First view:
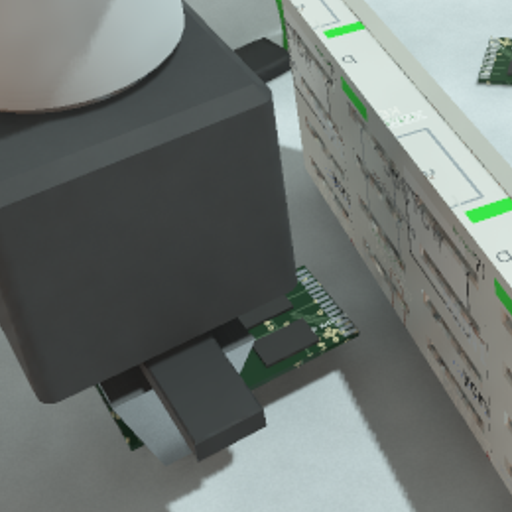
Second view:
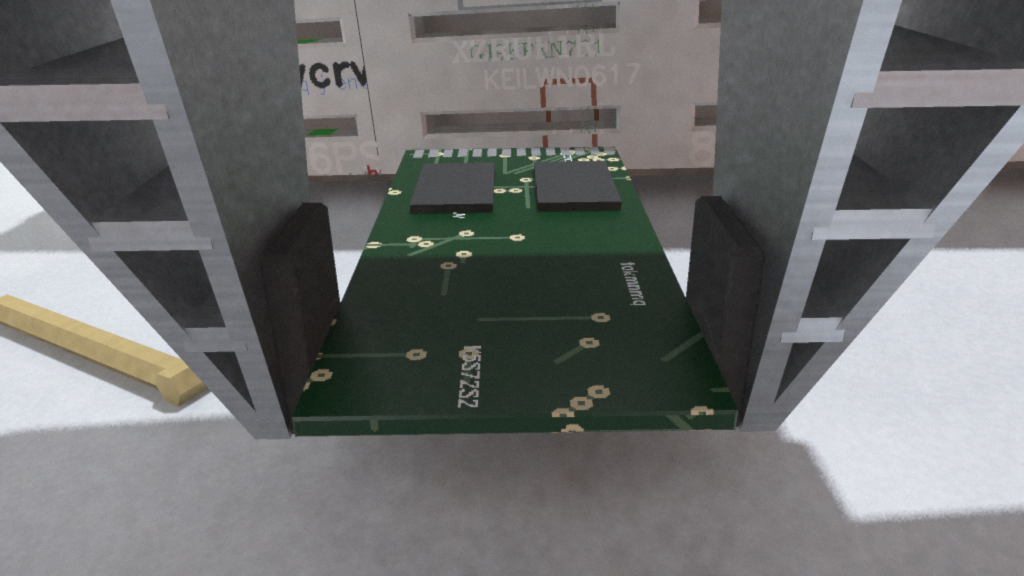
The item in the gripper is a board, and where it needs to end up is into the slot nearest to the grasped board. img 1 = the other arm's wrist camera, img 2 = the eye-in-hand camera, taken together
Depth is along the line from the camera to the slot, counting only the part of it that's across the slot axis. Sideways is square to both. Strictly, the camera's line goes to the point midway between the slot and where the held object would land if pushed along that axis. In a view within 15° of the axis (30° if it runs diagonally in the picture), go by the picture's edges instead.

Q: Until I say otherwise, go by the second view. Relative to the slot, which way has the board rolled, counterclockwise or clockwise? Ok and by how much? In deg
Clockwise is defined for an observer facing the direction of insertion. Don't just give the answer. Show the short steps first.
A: Across its tip, its midline runs from (406, 155) to (614, 151)
Matched to the slot, that would run from (407, 160) to (614, 146)
So it's rolled about 3° clockwise
Answer: clockwise, 3°
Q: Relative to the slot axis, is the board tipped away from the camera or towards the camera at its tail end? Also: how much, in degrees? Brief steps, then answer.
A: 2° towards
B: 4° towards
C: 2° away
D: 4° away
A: Tip at (510, 153)
50 mm back along its center line: (513, 333)
If it were straight, that would be at (416, 331)
The difference has a component of 39.7 px towards the camera
At about 10.6 px/mm, that's 39.7 / 10.6 = 3.7 mm
Its tail end leans asin(3.7 / 50) = 4° that way, so its tip points away from the camera
Answer: B
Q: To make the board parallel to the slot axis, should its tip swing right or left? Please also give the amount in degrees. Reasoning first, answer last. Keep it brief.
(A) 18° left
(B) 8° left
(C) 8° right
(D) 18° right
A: Tip at (510, 153)
50 mm back along its center line: (513, 333)
If it were straight, that would be at (416, 331)
The difference has a component of 84.9 px right
At about 12.46 px/mm, that's 84.9 / 12.46 = 6.8 mm
Its tail end leans asin(6.8 / 50) = 8° that way, so its tip points left
Answer: C
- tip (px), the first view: (331, 299)
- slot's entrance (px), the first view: (385, 276)
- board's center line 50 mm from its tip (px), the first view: (153, 385)
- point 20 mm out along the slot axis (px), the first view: (315, 300)
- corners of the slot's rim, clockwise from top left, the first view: (363, 238), (408, 307), (408, 316), (364, 247)
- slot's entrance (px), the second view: (518, 122)
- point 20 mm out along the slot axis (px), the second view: (498, 159)
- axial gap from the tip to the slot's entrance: 15.9 mm
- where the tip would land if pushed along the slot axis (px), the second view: (525, 124)
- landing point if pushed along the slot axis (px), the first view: (387, 279)
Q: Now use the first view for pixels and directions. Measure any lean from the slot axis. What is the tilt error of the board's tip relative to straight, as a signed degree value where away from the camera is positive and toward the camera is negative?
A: +6°
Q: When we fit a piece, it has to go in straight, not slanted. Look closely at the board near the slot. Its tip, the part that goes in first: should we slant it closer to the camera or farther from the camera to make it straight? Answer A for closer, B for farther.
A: A
